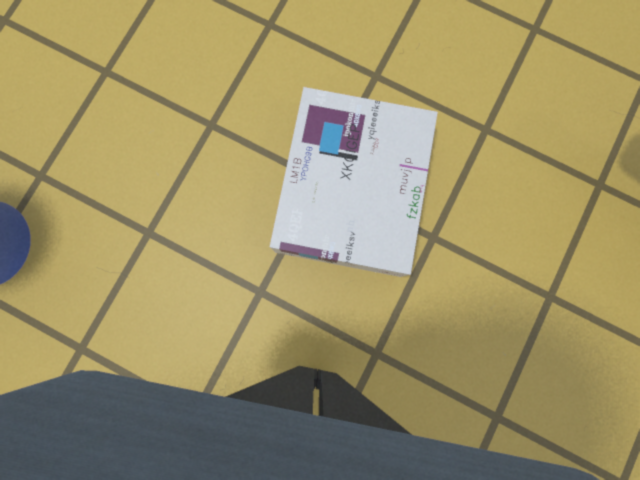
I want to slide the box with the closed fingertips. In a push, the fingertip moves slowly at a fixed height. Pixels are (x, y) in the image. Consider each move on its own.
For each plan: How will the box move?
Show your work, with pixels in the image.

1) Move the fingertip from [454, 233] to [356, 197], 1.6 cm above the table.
Center of mass: [353, 184]
Looking along the push, its line passes 0.6 cm left of the center of mass.
Pushing on the left turns it clockwise.
Answer: It slides, and turns clockwise by about 15° (seen from above).

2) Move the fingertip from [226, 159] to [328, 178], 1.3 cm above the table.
Center of mass: [353, 184]
The line of the push goes through the center of mass.
That leaves almost no lever to turn it.
Answer: It slides along with almost no turn.

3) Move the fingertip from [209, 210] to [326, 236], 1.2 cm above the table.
Center of mass: [353, 184]
Looking along the push, its line passes 2.5 cm right of the center of mass.
Pushing on the right turns it counterclockwise.
Answer: It slides, and turns counterclockwise by about 30° (seen from above).

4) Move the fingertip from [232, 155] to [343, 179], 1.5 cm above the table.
Center of mass: [353, 184]
The line of the push goes through the center of mass.
That leaves almost no lever to turn it.
Answer: It slides along with almost no turn.

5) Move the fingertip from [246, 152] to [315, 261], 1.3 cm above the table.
Center of mass: [353, 184]
Looking along the push, its line passes 3.3 cm right of the center of mass.
Pushing on the right turns it counterclockwise.
Answer: It slides, and turns counterclockwise by about 30° (seen from above).

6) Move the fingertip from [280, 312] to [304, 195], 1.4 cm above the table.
Center of mass: [353, 184]
Looking along the push, its line passes 2.0 cm left of the center of mass.
Pushing on the left turns it clockwise.
Answer: It slides, and turns clockwise by about 15° (seen from above).

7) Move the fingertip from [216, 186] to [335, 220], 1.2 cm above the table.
Center of mass: [353, 184]
Looking along the push, its line passes 1.8 cm right of the center of mass.
Pushing on the right turns it counterclockwise.
Answer: It slides, and turns counterclockwise by about 30° (seen from above).

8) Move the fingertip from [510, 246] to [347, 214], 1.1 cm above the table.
Center of mass: [353, 184]
Looking along the push, its line passes 1.4 cm left of the center of mass.
Pushing on the left turns it clockwise.
Answer: It slides, and turns clockwise by about 30° (seen from above).
